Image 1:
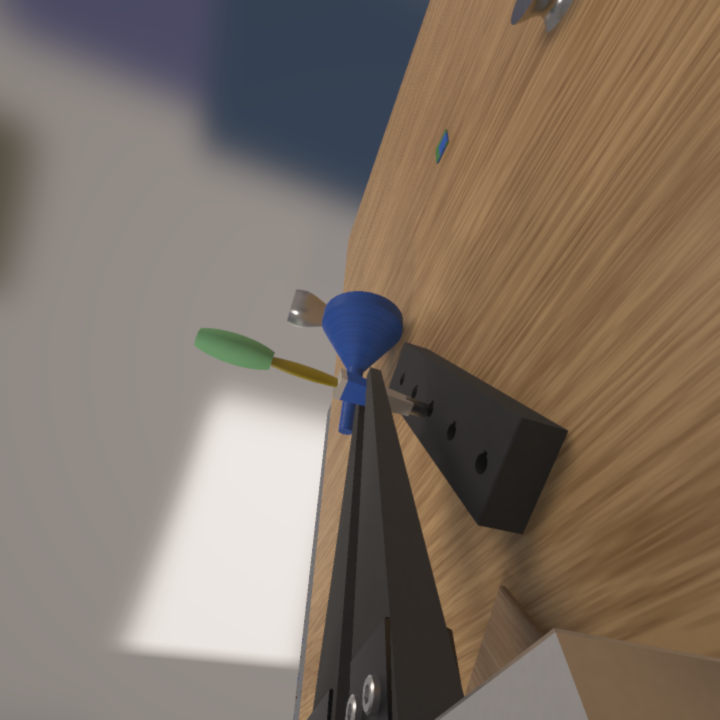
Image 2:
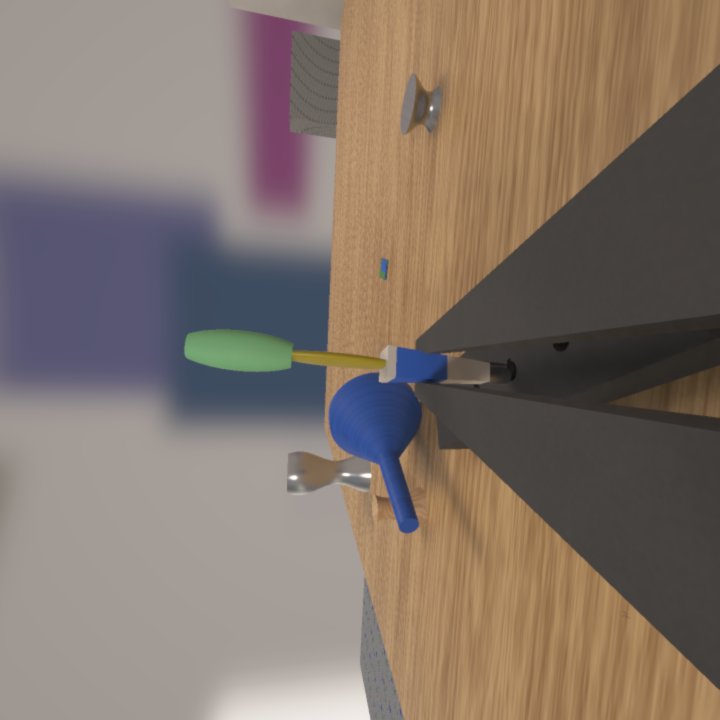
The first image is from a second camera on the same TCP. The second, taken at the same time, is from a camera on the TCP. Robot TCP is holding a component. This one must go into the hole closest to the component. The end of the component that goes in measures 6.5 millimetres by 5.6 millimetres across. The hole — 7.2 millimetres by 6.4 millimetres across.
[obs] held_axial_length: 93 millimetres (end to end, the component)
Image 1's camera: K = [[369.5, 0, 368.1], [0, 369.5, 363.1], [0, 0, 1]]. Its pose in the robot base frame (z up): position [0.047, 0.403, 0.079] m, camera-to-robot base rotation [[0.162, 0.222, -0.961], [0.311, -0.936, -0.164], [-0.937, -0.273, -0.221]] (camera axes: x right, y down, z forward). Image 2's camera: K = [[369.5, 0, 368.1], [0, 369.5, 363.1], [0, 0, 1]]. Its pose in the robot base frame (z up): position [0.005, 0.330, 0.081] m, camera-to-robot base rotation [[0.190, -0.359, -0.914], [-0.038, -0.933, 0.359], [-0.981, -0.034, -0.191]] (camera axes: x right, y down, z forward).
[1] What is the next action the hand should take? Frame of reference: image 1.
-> Swing the component's tail end 3 deg down in the image, pivoting on its tip. Roll it 10 deg counterclockwise, as seen from its tail end. Move the component 1.6 mm up in the image. Then guide it straight in.
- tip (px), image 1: [425, 412]
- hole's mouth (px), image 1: [430, 409]
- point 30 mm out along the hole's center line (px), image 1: [362, 391]
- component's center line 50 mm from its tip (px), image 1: [311, 374]
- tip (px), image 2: [507, 375]
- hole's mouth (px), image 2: [510, 371]
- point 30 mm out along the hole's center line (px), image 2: [419, 368]
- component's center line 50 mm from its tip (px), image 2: [347, 360]
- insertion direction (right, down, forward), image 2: [0.98, 0.03, 0.19]
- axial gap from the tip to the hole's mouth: 1.6 mm
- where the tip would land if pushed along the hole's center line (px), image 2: [511, 375]
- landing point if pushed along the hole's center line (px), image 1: [428, 413]
